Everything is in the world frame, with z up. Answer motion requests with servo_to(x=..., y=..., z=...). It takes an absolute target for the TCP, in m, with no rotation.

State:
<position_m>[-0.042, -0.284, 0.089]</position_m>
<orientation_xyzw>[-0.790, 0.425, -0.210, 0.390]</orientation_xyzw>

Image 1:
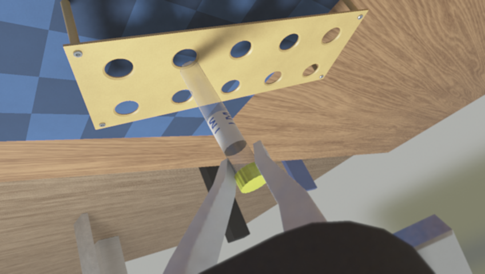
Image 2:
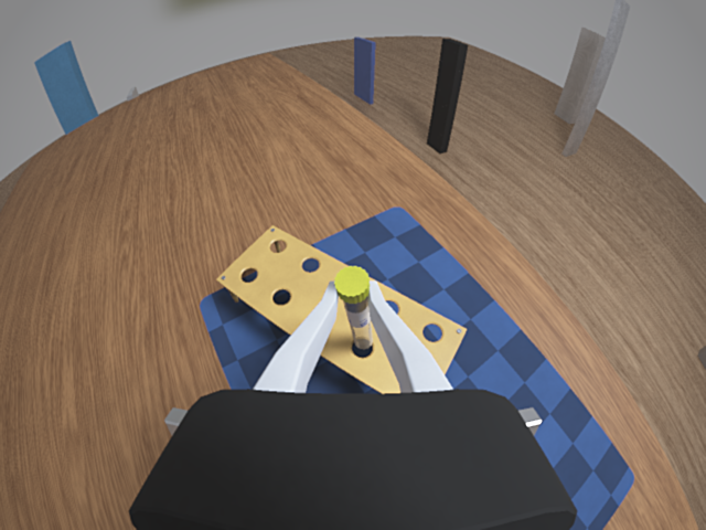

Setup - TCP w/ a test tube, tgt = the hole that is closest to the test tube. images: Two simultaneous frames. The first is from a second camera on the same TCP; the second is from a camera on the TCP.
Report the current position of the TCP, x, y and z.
[-0.042, -0.284, 0.089]
